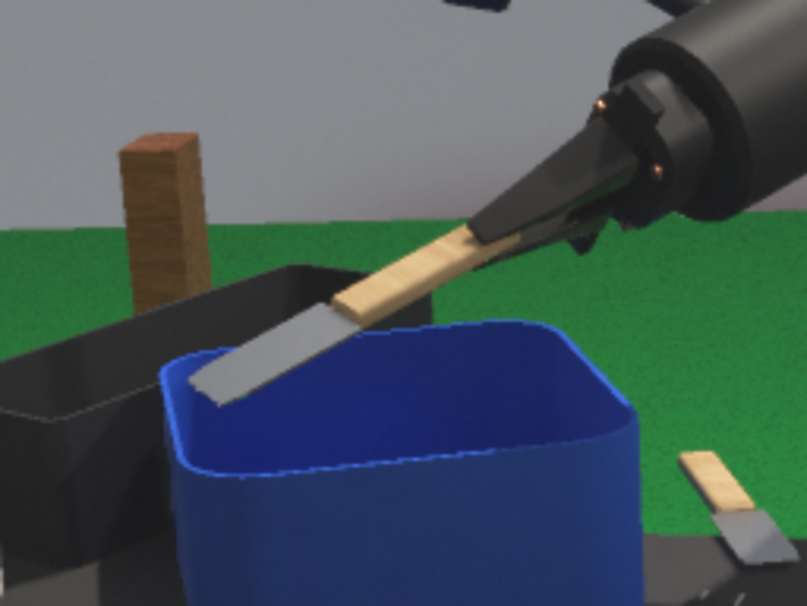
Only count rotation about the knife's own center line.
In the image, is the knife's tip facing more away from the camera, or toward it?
toward

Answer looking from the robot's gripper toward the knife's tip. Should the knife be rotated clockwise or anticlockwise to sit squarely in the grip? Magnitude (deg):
31 deg anticlockwise

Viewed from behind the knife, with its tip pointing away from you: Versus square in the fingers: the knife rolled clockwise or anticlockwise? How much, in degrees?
31 deg clockwise
